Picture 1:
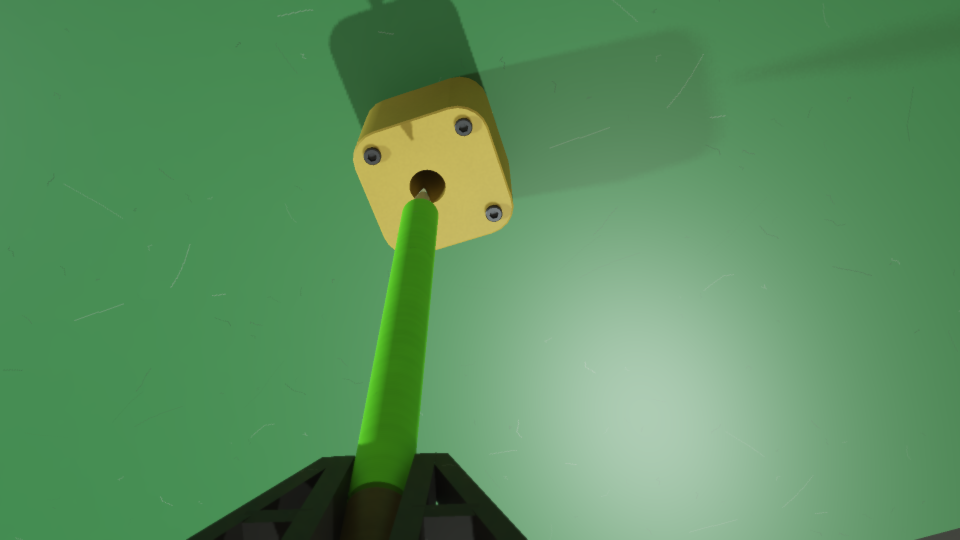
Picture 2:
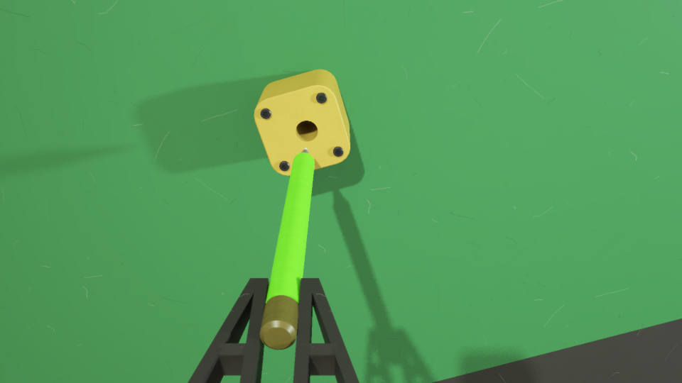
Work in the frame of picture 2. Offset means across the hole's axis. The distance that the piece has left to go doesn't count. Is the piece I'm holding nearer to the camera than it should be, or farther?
It's farther than it should be.

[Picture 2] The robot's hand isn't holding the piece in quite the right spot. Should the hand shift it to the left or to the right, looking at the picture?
It should shift it to the left.

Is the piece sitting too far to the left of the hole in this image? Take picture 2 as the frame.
No
